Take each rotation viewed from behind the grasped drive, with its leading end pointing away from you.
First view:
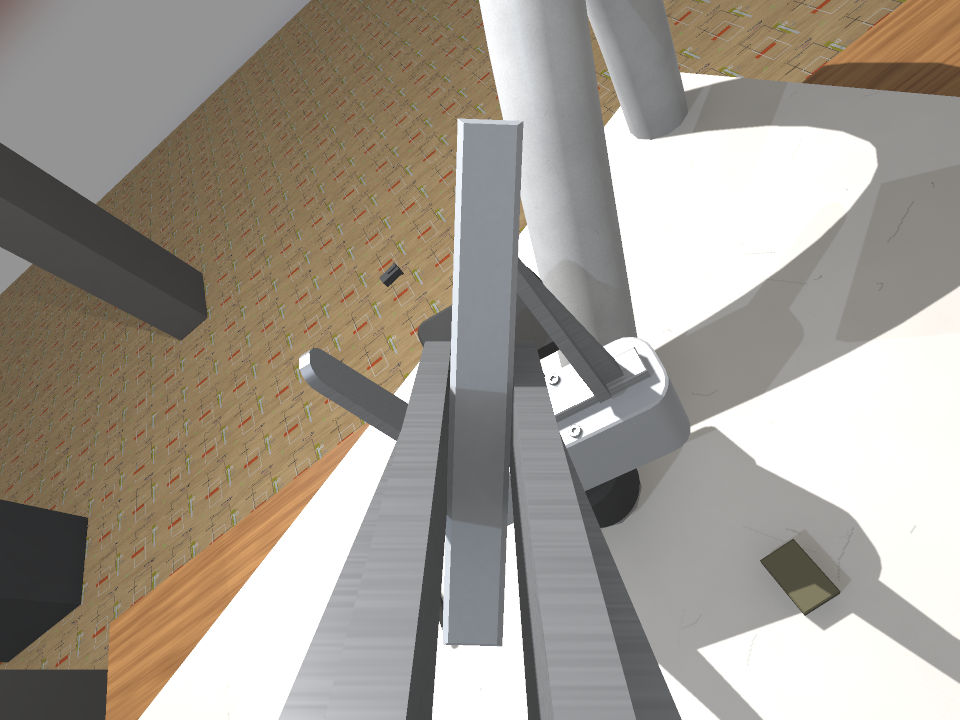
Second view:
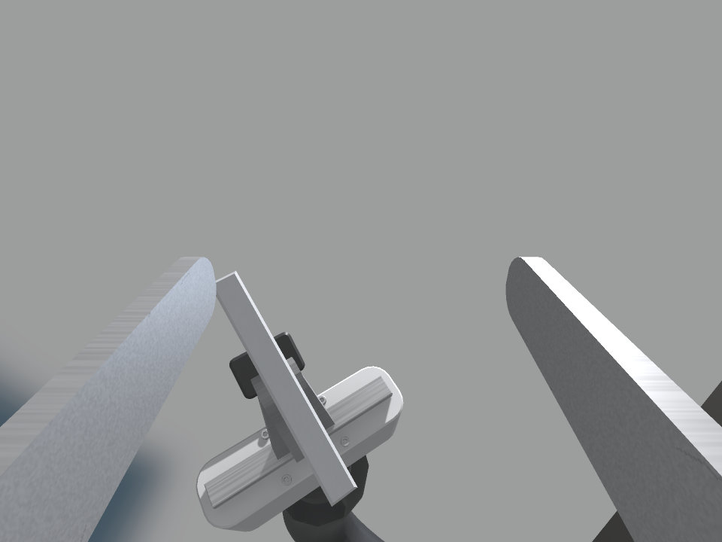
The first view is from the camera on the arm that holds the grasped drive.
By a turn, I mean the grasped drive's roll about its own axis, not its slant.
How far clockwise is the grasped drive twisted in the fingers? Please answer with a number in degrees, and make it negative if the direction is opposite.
2
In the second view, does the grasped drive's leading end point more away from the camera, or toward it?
Toward
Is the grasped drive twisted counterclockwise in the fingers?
No
